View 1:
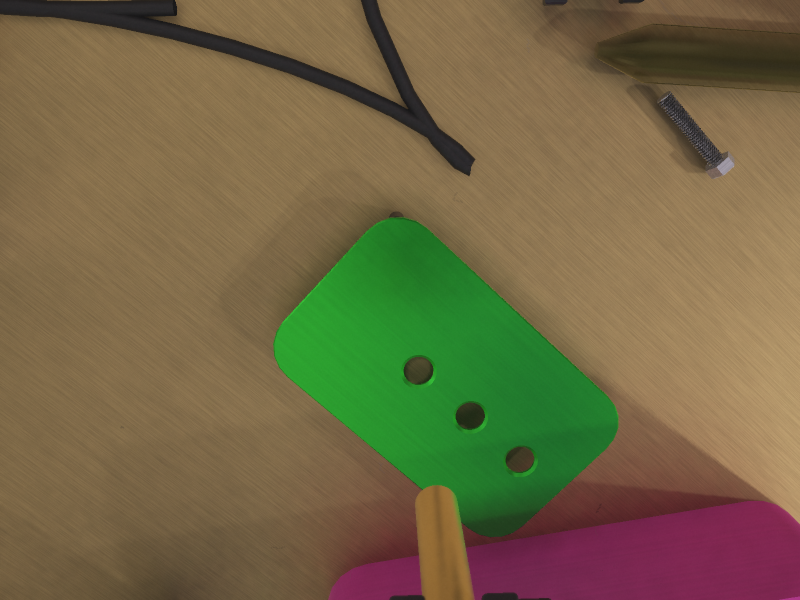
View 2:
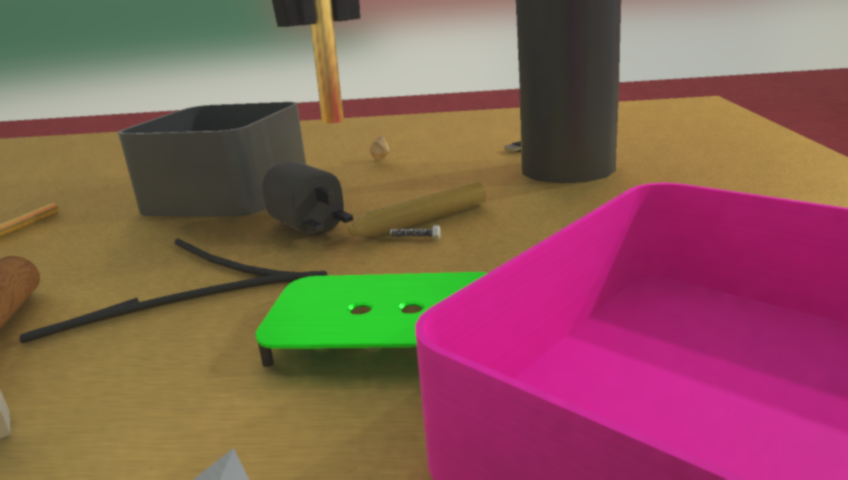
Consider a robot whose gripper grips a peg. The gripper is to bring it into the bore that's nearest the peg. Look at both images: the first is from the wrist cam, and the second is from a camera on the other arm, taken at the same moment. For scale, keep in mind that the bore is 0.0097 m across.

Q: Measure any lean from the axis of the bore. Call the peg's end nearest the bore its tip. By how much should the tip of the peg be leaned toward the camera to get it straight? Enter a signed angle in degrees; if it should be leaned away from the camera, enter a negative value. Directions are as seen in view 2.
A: 2°
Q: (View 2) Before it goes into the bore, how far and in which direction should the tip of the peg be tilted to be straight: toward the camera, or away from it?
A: 2° toward the camera
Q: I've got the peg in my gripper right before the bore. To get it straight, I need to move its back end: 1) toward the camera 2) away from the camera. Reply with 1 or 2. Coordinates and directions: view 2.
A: 2
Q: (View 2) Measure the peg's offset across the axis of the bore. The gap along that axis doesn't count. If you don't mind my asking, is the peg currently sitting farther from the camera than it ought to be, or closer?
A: farther
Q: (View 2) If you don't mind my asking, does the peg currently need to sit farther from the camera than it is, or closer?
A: closer
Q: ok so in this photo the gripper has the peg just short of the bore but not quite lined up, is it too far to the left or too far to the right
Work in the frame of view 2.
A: too far to the left
